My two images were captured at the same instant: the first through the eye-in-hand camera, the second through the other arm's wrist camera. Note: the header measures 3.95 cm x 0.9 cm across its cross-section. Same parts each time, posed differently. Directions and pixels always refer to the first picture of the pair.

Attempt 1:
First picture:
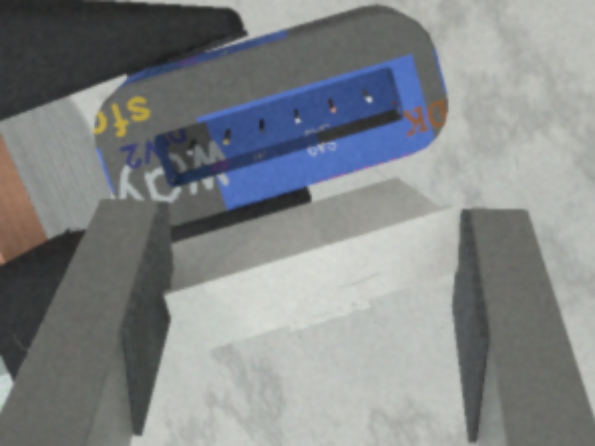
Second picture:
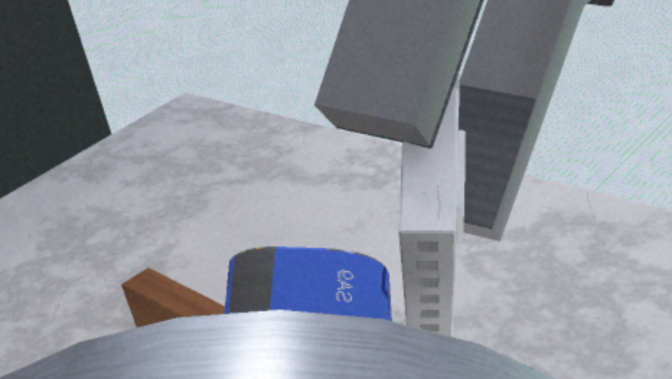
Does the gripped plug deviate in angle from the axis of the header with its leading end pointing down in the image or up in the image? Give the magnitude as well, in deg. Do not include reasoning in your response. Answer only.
3° down

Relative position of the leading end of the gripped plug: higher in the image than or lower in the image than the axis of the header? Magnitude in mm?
17.0 mm lower

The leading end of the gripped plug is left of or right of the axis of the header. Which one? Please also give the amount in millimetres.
1.4 mm right

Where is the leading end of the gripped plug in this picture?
(291, 234)

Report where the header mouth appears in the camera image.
(280, 127)

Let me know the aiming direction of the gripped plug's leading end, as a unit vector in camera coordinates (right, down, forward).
[-0.22, -0.16, 0.96]

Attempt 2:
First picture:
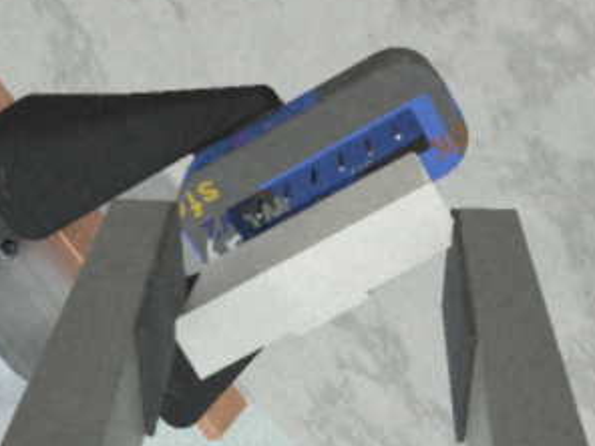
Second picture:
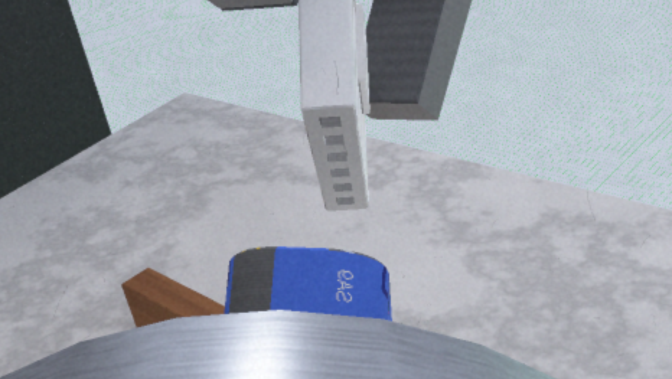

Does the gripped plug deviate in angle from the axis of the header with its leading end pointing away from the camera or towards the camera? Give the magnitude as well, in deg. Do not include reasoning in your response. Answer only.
5° away

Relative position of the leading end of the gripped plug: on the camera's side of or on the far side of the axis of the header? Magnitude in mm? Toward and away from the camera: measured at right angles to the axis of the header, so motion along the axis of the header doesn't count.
1.0 mm to the far side

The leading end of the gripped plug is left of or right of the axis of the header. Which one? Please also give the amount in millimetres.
2.1 mm left

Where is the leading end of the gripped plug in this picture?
(320, 230)

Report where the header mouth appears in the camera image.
(328, 179)

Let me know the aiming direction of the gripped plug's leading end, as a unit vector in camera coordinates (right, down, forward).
[-0.02, -0.19, 0.98]

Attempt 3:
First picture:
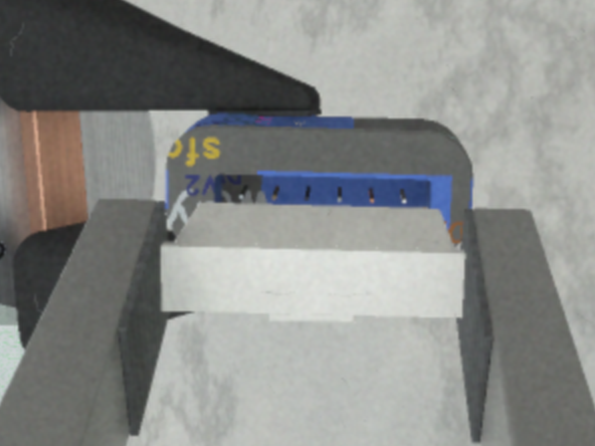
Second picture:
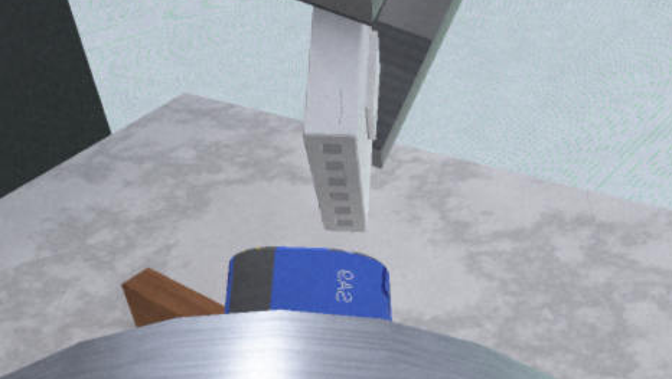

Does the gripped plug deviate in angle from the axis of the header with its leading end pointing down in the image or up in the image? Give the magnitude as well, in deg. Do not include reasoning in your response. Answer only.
0°

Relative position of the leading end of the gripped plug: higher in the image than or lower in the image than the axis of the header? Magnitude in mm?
0.0 mm

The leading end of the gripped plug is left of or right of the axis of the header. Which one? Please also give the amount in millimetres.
0.0 mm

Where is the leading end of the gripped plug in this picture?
(319, 230)

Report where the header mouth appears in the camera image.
(322, 201)

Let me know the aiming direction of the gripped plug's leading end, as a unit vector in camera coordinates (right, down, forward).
[-0.02, -0.19, 0.98]

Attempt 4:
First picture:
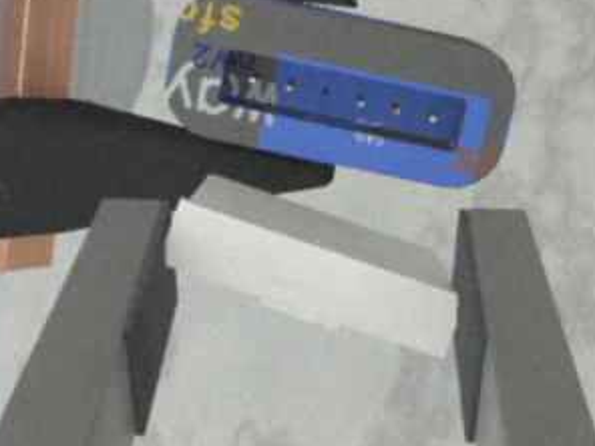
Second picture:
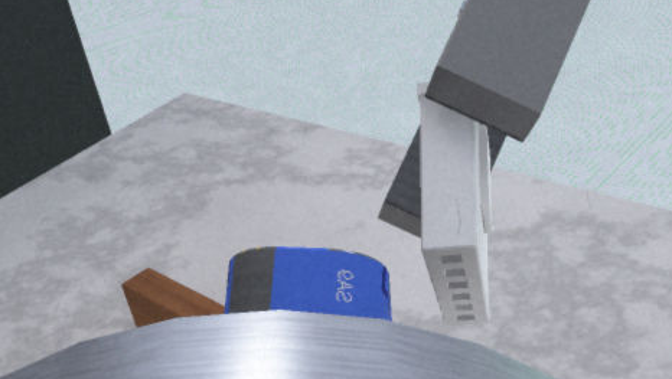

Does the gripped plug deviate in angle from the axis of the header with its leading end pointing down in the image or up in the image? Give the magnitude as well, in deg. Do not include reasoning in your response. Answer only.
3° down

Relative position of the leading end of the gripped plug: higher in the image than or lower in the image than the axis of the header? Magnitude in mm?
21.5 mm lower

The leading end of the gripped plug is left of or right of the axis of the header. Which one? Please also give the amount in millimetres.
4.4 mm left

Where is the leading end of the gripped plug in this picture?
(316, 236)

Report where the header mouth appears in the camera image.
(343, 101)

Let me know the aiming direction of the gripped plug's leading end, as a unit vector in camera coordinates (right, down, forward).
[-0.04, -0.14, 0.99]

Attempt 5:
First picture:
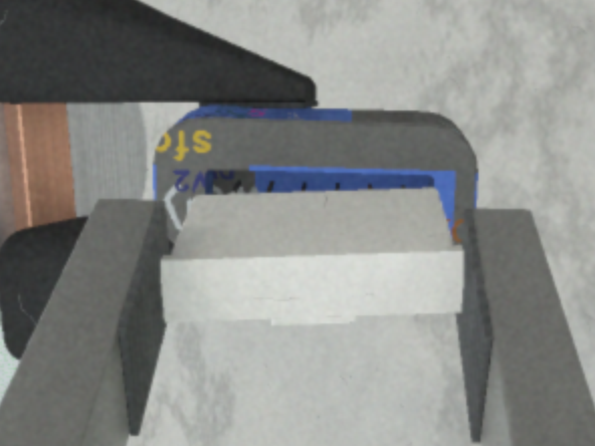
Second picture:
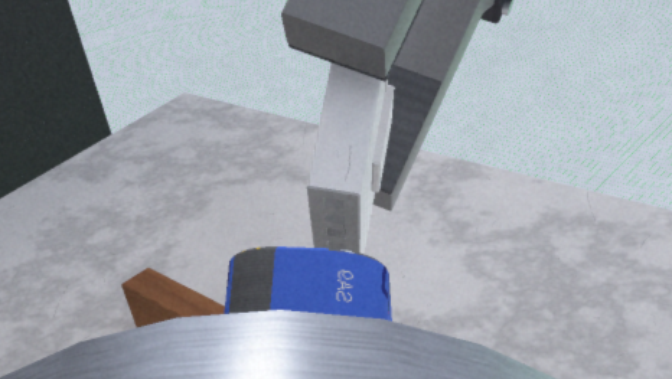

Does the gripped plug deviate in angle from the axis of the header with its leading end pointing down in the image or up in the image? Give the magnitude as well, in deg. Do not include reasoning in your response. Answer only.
6° up

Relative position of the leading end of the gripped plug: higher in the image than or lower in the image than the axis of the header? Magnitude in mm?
0.2 mm lower

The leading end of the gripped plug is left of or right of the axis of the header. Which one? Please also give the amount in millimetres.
0.0 mm

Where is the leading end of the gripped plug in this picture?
(316, 216)

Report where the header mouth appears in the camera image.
(319, 197)

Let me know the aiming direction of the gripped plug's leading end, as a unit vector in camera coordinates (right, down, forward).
[-0.03, -0.30, 0.95]

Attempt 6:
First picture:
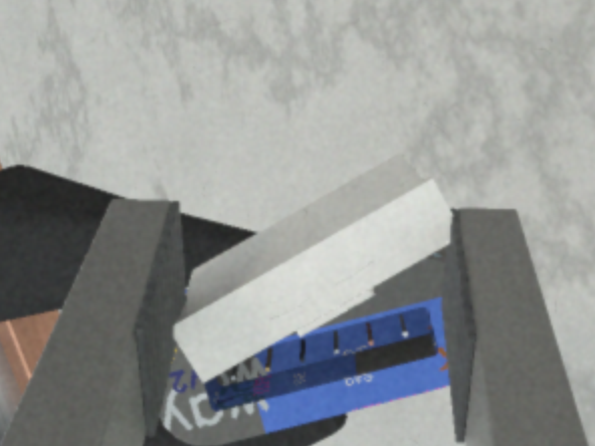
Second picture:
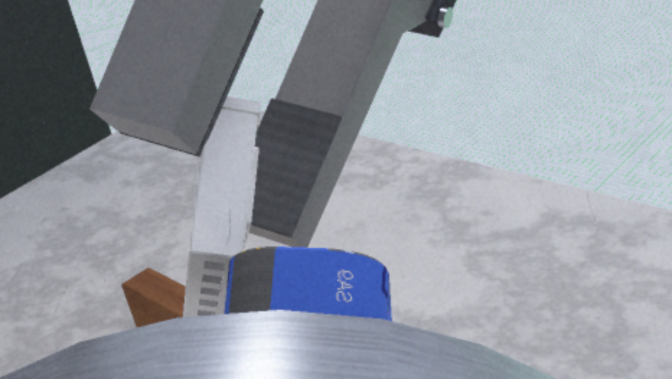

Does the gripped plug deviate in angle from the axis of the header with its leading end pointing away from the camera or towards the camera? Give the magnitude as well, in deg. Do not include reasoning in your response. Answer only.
1° away

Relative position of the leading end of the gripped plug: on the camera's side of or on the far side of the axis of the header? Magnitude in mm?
22.3 mm to the camera's side

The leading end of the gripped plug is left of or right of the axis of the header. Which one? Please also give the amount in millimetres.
2.0 mm left

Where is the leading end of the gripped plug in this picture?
(309, 233)

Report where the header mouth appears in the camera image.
(319, 359)

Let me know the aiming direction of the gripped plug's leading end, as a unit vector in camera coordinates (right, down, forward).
[-0.09, -0.17, 0.98]
